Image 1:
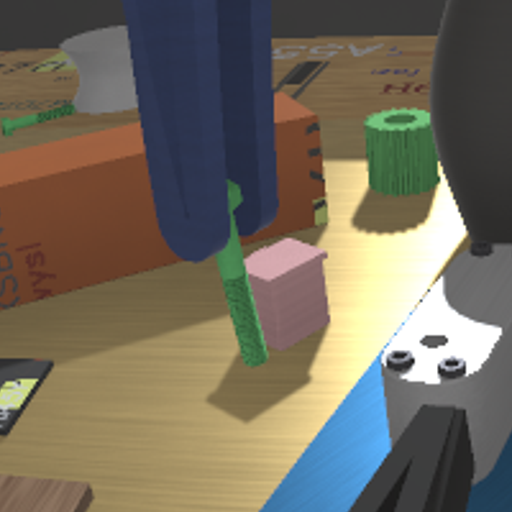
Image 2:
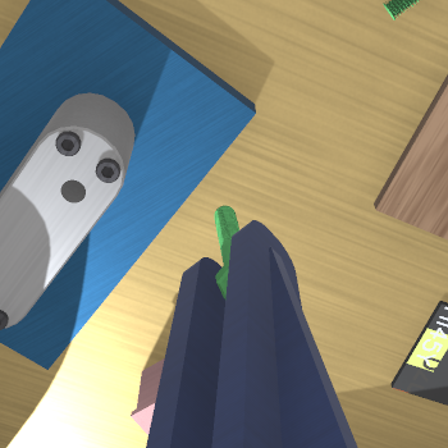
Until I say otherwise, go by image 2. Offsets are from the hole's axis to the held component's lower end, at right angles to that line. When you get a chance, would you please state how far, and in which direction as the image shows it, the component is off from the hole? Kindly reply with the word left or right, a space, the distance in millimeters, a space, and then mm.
right 34.3 mm
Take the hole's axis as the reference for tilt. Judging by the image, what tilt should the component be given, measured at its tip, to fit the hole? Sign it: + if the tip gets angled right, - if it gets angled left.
3°
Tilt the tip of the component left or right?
Right
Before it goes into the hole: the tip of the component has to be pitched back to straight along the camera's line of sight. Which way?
Toward the lens
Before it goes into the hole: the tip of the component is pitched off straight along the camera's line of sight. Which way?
Away from the lens
